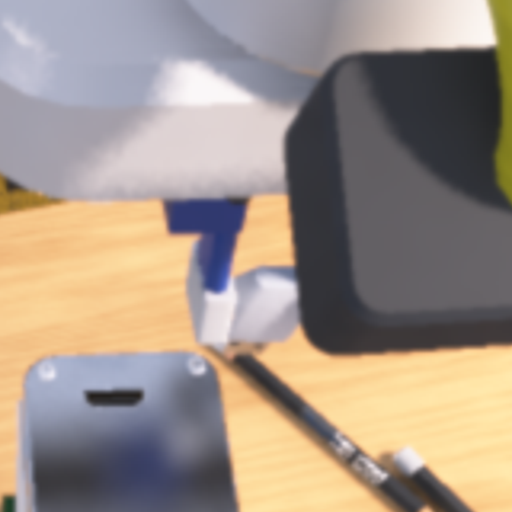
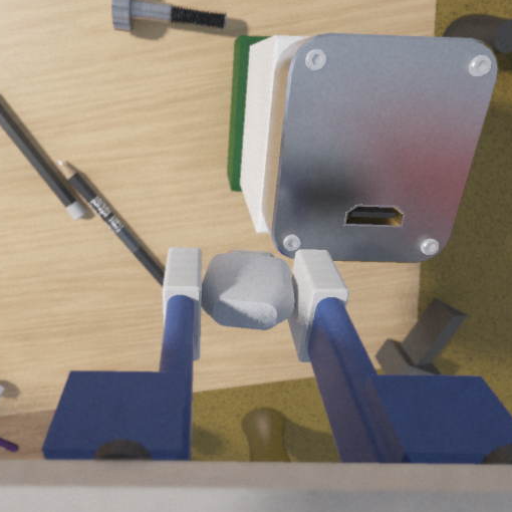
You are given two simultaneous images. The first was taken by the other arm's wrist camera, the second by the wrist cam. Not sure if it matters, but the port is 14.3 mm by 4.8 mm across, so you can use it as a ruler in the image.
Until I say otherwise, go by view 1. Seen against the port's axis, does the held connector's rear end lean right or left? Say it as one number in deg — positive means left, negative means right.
-9
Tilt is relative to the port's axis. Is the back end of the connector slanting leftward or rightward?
It slants rightward.
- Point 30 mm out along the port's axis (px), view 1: [125, 323]
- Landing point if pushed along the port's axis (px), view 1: [237, 351]
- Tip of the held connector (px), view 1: [239, 346]
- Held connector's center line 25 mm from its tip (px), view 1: [275, 286]
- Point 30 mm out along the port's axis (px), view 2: [439, 270]
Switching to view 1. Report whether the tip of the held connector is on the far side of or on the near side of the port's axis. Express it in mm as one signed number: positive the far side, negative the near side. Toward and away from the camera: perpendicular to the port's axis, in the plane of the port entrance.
20.5
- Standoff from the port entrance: 2.3 mm
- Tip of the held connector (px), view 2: [250, 258]
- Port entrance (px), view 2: [375, 215]
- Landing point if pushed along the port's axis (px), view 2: [249, 254]
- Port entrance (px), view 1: [114, 398]
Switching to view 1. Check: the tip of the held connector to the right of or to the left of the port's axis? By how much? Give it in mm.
Right, 26.6 mm
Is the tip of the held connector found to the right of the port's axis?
Yes
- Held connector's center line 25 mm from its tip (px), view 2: [245, 304]
